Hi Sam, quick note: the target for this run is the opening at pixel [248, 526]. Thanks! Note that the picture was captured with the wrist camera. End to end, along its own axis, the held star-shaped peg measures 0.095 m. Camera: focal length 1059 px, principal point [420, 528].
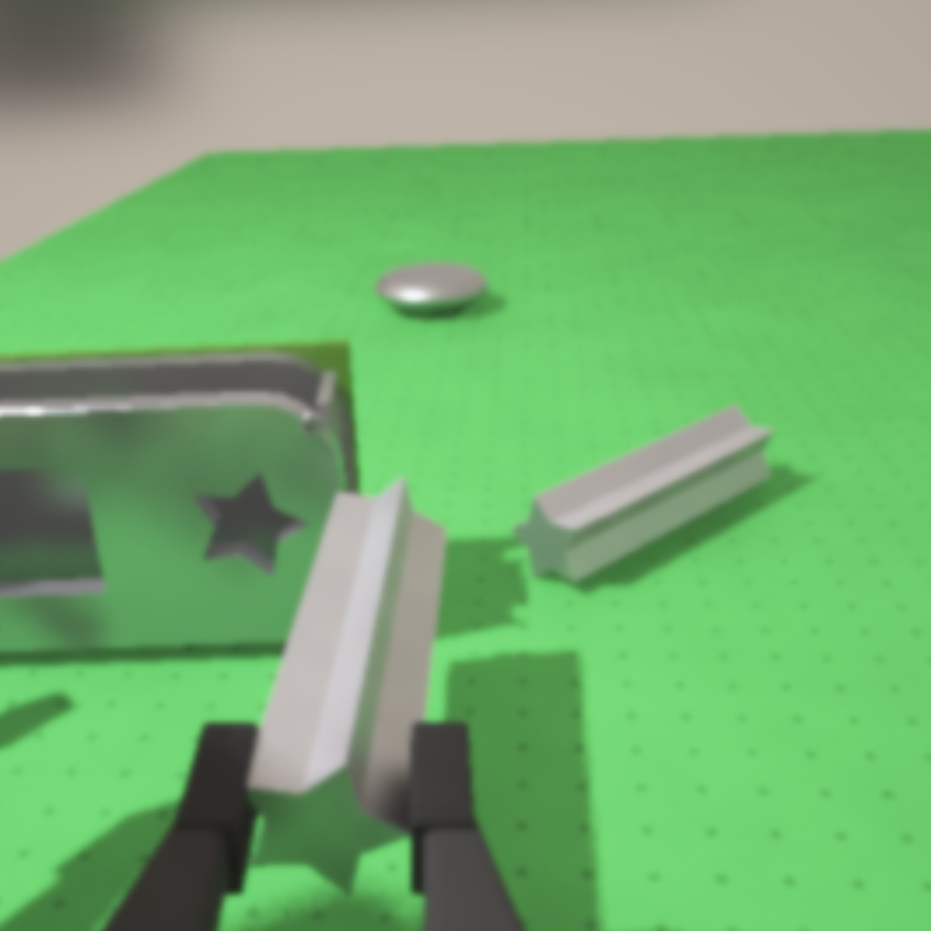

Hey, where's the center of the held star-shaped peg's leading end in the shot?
[387, 525]
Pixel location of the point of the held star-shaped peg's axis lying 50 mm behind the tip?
[358, 653]
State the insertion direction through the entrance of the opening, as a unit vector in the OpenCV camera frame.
[0.00, -0.45, 0.89]
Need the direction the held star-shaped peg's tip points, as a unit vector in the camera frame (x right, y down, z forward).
[0.08, -0.47, 0.88]
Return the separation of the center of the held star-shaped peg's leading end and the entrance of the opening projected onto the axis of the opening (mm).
10.3 mm
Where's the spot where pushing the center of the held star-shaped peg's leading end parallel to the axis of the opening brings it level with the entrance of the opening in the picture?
[388, 505]
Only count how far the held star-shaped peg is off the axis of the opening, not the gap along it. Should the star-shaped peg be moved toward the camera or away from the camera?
away from the camera
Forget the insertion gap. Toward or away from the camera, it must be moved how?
Away from the camera
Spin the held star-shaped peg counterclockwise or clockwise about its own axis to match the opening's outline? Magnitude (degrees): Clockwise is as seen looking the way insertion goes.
counterclockwise, 2.4°
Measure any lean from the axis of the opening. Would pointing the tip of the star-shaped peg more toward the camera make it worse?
Yes
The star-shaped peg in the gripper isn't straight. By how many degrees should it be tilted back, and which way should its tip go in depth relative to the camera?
2.0°, tip away from the camera
